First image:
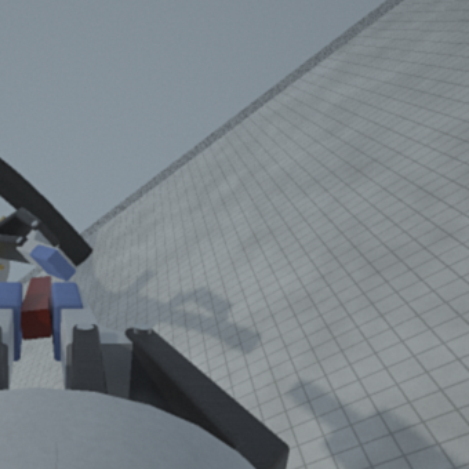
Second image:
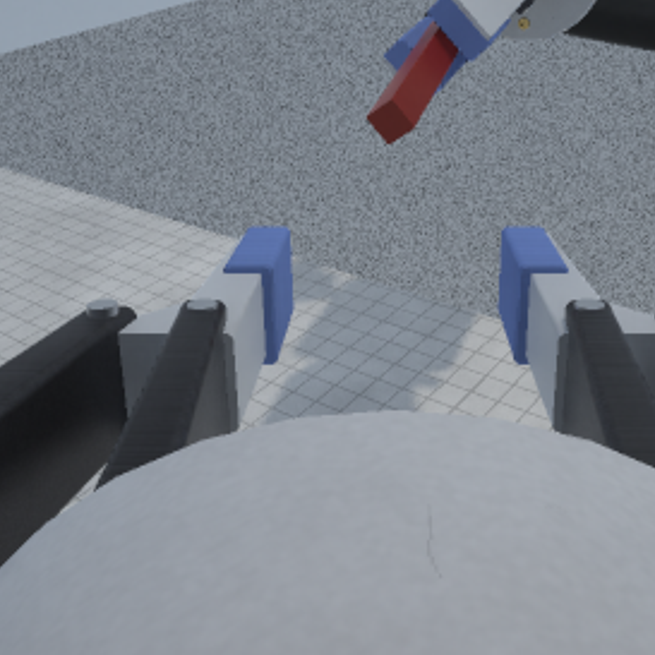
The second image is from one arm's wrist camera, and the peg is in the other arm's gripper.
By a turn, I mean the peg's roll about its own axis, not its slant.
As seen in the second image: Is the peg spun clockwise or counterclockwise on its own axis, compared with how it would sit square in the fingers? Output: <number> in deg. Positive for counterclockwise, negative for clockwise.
-7
